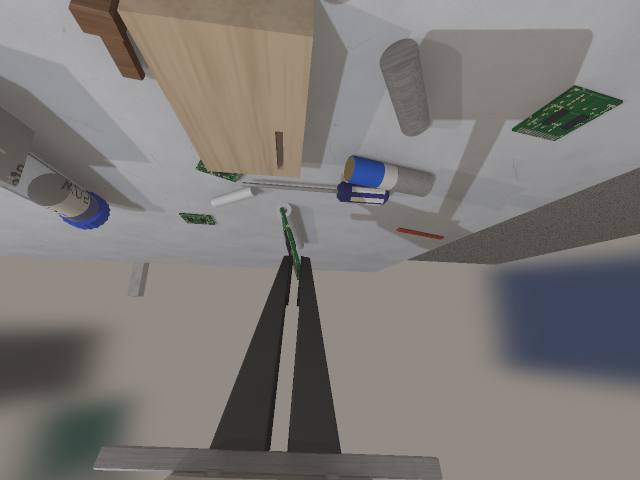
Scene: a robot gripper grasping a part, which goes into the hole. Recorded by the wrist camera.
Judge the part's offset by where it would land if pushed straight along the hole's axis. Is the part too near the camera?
No
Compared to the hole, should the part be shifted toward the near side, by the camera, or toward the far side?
Toward the near side, 12.1 mm.
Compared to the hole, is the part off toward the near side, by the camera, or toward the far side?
Toward the far side, 12.1 mm.
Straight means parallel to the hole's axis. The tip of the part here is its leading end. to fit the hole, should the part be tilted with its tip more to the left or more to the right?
right
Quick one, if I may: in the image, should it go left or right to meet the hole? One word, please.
left
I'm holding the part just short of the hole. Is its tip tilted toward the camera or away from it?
Away from the camera.
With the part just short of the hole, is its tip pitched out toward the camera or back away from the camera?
Back away from the camera
